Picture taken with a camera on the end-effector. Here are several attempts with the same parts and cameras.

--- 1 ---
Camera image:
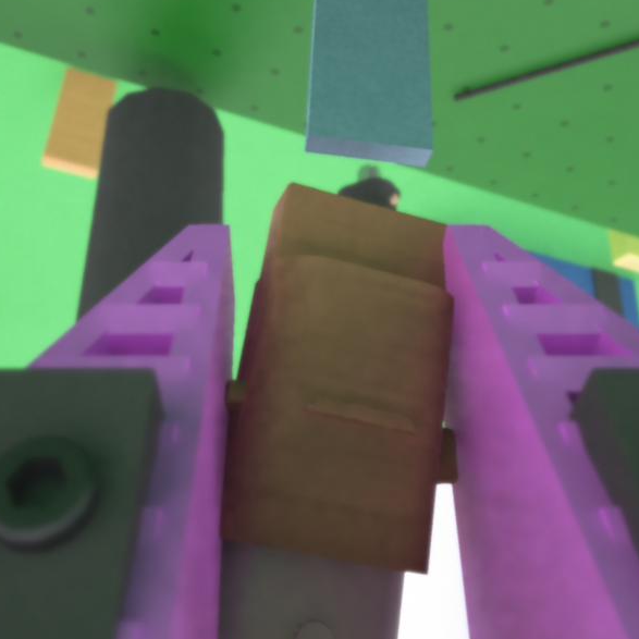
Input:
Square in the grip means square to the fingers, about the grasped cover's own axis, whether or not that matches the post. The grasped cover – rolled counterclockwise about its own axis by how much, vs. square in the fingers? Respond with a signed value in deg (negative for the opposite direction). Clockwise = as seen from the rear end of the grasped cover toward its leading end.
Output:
-14
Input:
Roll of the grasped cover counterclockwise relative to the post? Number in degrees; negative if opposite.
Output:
-9
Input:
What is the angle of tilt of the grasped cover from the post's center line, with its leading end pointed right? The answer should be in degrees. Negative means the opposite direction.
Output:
7
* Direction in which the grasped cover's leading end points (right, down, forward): [0.17, -0.92, 0.34]

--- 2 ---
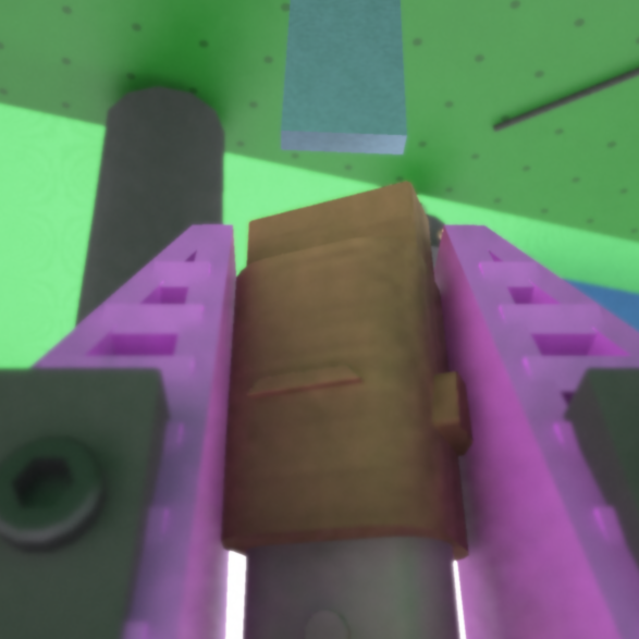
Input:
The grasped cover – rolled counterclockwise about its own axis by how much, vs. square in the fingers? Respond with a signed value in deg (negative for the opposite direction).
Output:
24
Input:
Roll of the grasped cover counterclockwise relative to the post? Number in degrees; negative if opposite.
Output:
24
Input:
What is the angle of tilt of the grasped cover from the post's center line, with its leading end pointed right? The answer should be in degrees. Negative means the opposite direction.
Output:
-2
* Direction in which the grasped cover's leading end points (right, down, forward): [0.02, -0.85, 0.52]

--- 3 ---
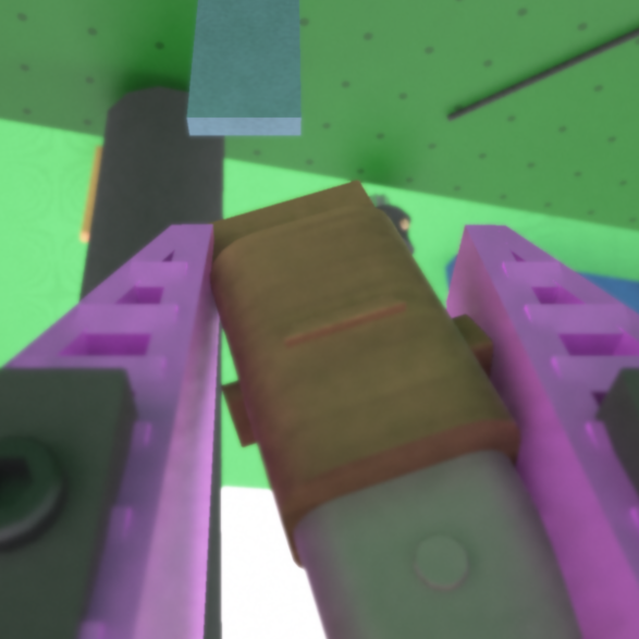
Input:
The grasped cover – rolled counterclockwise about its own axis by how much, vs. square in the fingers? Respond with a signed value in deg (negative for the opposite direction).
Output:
8
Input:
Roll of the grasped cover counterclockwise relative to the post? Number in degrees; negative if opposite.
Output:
6
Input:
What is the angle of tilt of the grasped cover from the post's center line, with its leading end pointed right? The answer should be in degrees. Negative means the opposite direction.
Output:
-15
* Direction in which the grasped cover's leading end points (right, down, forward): [-0.27, -0.66, 0.70]

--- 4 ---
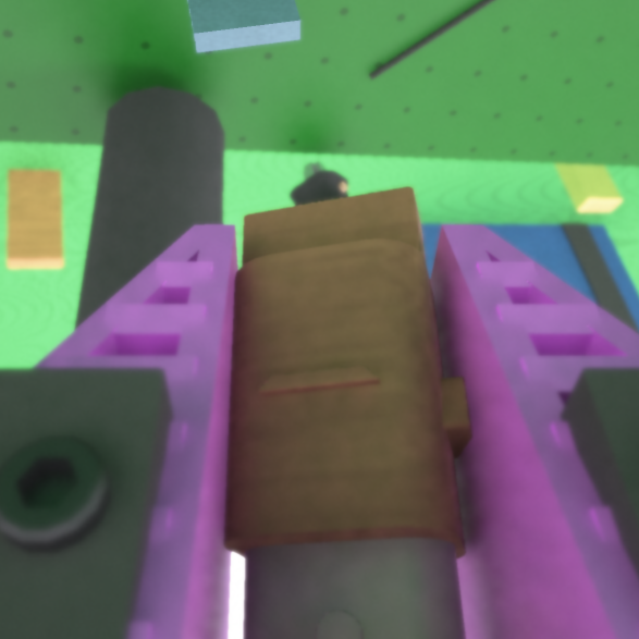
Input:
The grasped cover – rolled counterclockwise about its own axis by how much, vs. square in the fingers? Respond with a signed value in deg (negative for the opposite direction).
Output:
16
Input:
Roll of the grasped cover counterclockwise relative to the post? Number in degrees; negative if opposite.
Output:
16
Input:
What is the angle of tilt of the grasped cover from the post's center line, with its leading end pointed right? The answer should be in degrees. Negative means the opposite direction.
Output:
10
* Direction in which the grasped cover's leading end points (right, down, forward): [0.00, -0.85, 0.52]

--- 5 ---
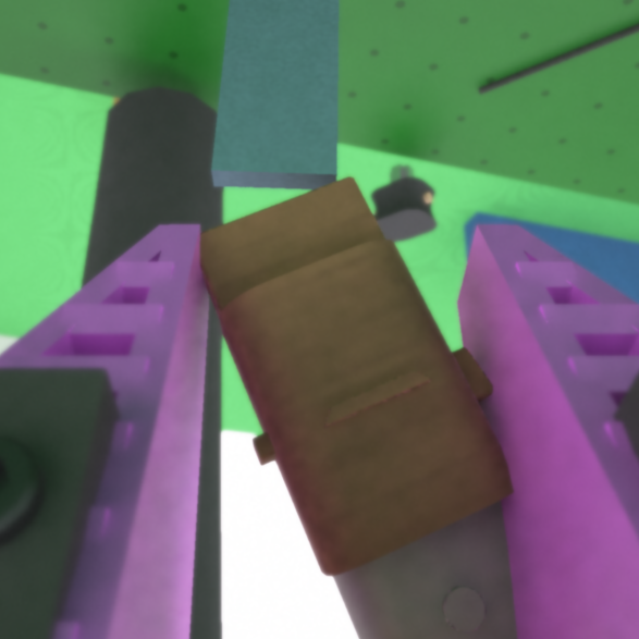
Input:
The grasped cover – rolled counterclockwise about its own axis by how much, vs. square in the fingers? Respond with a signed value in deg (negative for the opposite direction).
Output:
-1
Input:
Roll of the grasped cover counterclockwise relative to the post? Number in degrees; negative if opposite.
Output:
0
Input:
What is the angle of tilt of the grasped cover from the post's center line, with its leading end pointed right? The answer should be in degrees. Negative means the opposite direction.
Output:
-26
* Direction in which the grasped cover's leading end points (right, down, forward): [-0.40, -0.86, 0.31]
